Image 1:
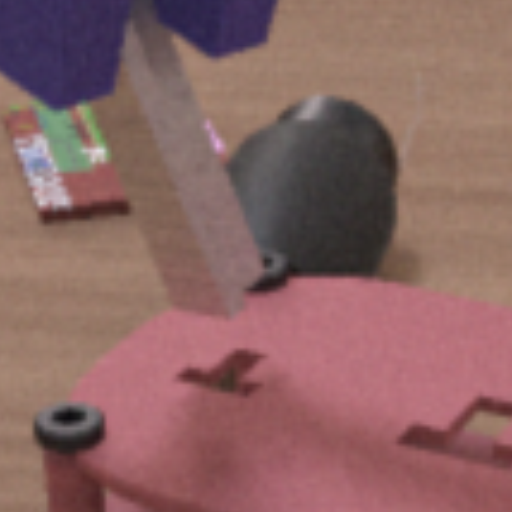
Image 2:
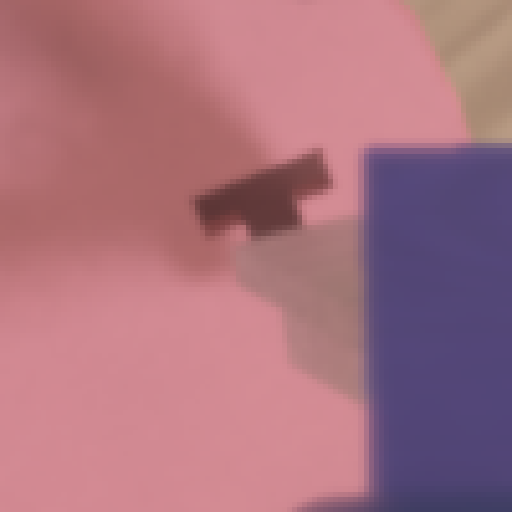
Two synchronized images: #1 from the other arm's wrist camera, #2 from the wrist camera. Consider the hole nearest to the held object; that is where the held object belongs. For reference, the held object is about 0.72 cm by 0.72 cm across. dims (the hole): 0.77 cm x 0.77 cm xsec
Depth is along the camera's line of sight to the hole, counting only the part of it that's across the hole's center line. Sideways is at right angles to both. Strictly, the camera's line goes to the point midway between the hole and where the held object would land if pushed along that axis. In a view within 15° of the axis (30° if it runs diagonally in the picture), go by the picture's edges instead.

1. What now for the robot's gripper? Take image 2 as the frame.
Swing the held object's rear end 16° left and 8° farther from the camera, pivoting on its leading end. Roll it 14° counterclockwise, as seen from its rear end. Move the held object 0.5 mm farther from the camera. Then guide it straight in.
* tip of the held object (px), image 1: [229, 292]
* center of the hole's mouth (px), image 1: [231, 369]
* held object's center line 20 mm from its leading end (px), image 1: [147, 93]
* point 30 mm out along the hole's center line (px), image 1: [216, 54]
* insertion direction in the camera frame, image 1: [0.01, 0.85, 0.53]
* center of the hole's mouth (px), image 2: [276, 229]
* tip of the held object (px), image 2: [302, 294]
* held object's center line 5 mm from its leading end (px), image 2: [343, 315]
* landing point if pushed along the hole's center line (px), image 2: [266, 225]
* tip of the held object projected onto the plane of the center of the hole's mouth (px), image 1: [233, 373]
